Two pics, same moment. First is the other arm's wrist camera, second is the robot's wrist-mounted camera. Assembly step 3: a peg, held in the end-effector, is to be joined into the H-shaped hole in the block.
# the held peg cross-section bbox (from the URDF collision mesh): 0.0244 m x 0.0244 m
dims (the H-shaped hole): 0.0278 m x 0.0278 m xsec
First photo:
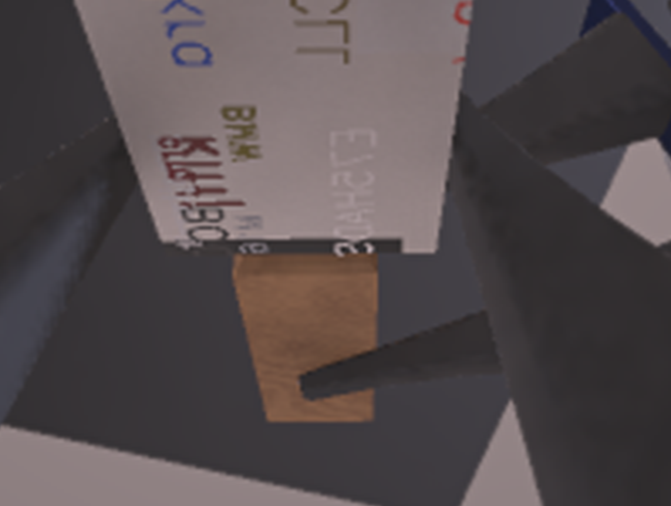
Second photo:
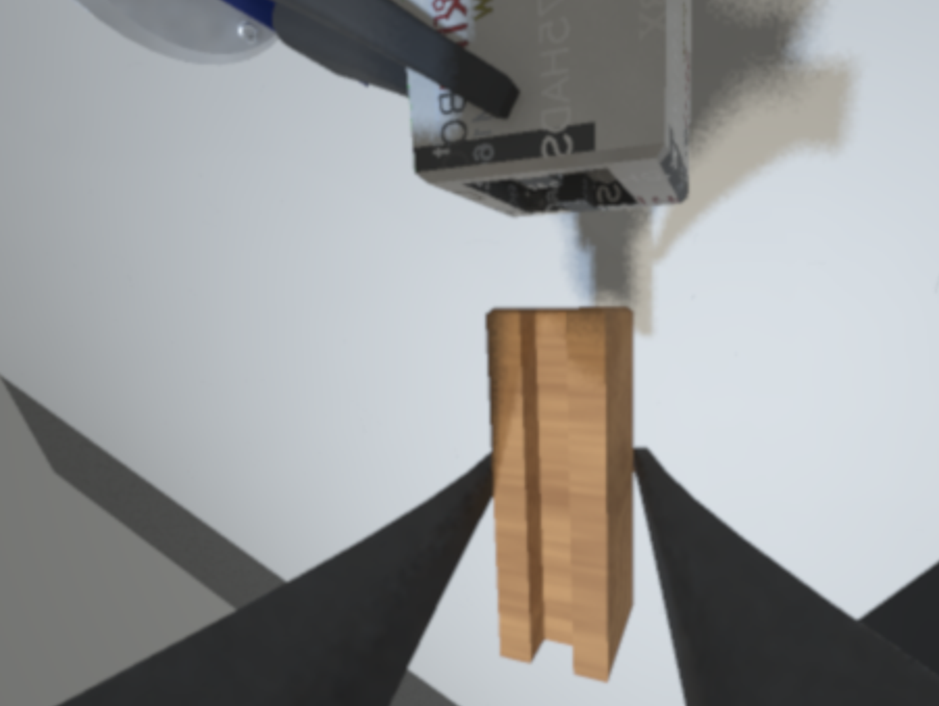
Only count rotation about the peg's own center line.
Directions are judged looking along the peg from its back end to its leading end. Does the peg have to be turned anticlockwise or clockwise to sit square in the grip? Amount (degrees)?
clockwise, 17°
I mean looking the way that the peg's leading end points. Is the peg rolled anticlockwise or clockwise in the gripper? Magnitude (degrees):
anticlockwise, 17°
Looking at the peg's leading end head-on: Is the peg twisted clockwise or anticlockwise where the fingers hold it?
clockwise
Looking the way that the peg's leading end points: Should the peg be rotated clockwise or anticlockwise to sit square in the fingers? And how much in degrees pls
clockwise, 17°
